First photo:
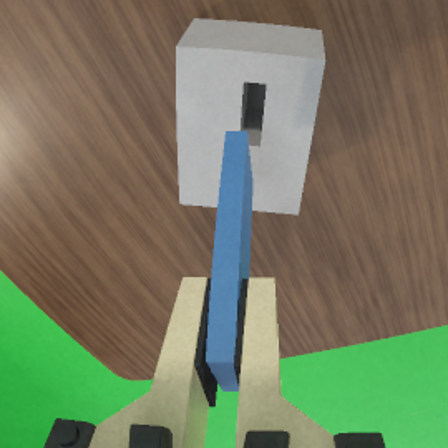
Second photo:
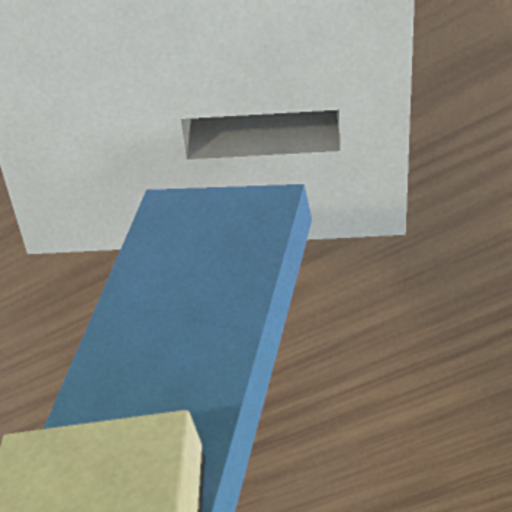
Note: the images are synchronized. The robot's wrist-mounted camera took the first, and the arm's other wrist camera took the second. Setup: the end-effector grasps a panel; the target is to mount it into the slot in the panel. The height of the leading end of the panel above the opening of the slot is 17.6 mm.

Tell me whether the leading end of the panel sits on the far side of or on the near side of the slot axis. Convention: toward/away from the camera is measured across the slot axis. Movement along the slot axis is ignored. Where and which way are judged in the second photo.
Near side
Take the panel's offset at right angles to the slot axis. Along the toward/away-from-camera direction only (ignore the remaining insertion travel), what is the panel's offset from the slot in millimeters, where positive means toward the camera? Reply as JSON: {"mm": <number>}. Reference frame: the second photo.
{"mm": 1.2}
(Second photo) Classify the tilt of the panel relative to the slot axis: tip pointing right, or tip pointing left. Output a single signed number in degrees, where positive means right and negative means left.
11
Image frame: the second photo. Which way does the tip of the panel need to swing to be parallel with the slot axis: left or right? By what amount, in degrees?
11° left
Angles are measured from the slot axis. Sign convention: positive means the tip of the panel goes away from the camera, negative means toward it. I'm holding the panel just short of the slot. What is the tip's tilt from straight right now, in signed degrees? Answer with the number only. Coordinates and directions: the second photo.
-4
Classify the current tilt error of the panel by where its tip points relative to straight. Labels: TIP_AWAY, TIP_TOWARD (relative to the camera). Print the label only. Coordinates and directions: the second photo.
TIP_TOWARD
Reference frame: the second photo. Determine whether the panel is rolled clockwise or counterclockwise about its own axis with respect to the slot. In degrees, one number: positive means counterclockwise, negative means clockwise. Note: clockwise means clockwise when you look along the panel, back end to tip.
8
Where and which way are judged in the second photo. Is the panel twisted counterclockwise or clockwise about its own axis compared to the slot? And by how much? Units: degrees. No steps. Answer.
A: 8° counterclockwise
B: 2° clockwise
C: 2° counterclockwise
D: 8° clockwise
A
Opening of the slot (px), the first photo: (252, 115)
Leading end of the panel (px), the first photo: (240, 158)
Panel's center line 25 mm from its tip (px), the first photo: (235, 233)
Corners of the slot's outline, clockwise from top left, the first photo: (243, 82), (266, 84), (260, 146), (239, 144)
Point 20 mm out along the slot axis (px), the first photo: (246, 151)
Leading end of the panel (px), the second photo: (229, 203)
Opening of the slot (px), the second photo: (261, 135)
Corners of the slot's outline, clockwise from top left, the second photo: (180, 118), (339, 109), (340, 151), (186, 159)
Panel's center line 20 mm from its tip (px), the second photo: (189, 316)
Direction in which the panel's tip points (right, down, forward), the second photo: [0.20, -0.76, 0.62]
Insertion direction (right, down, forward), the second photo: [0.00, -0.73, 0.68]
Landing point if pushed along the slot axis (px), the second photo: (232, 126)
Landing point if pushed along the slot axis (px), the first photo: (246, 125)
